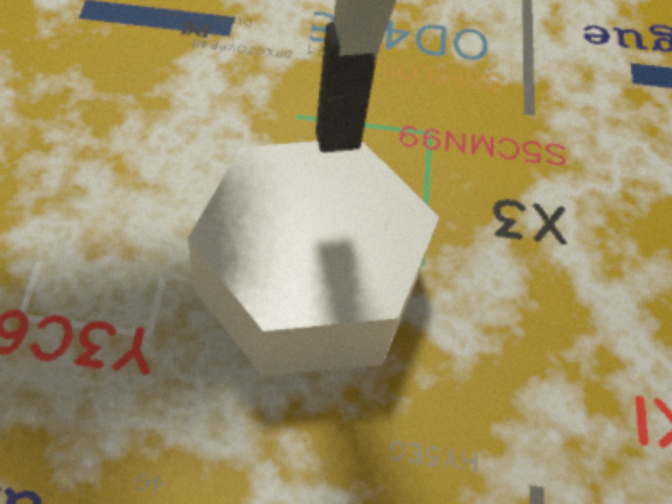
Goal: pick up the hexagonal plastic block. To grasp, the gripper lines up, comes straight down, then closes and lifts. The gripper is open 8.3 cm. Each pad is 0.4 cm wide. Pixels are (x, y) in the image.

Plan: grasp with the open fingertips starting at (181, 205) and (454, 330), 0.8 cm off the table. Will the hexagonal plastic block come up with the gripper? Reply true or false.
true
